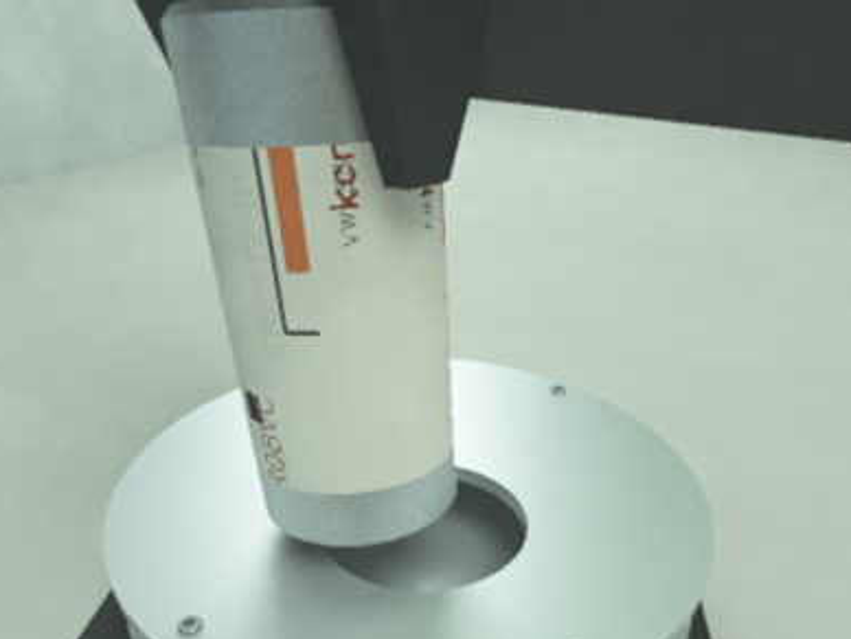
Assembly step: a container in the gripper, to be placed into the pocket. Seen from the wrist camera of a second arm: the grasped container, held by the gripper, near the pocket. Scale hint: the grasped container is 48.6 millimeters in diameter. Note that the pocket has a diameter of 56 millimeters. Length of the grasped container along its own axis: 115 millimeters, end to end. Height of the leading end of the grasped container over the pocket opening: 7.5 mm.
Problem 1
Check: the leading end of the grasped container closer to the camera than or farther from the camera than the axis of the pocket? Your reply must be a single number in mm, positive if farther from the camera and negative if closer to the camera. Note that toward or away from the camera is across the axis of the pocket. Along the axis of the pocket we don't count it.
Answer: 0.0
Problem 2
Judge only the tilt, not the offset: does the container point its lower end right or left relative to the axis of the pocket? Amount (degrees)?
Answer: 3.7° right
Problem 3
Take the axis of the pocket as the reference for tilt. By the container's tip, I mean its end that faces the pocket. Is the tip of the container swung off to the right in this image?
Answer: Yes.
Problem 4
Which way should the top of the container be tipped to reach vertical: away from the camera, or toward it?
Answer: toward
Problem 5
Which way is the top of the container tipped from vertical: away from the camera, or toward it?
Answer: away
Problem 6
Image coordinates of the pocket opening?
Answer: (423, 519)
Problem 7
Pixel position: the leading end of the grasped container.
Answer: (362, 497)
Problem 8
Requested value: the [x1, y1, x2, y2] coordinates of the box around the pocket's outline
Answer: [317, 462, 527, 591]
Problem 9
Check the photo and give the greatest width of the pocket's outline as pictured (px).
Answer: 210
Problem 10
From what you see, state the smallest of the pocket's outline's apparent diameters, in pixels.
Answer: 129
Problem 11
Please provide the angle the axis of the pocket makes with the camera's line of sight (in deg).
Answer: 52.5
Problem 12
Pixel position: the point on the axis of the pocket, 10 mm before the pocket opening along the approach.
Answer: (423, 488)
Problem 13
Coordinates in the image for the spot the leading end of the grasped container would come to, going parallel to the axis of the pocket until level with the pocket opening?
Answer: (364, 520)
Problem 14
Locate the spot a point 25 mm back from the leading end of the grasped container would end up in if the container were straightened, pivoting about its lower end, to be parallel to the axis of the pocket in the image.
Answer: (357, 411)
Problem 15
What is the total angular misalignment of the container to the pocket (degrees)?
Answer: 6.4
